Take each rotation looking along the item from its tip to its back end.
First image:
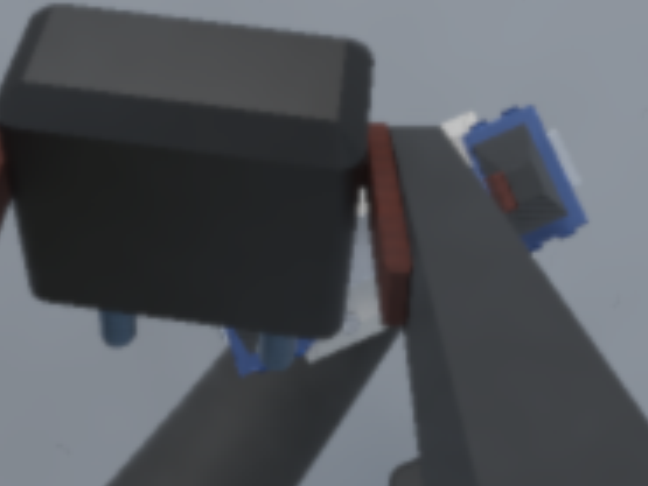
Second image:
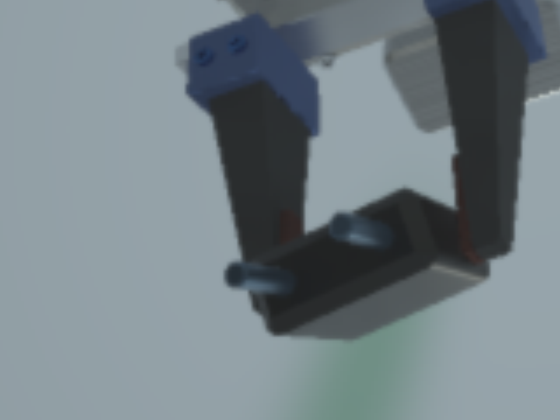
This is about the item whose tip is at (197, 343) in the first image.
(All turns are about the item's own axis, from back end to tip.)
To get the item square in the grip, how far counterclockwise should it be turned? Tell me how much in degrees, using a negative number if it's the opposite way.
-7
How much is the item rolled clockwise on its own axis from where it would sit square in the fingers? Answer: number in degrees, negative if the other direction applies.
-7
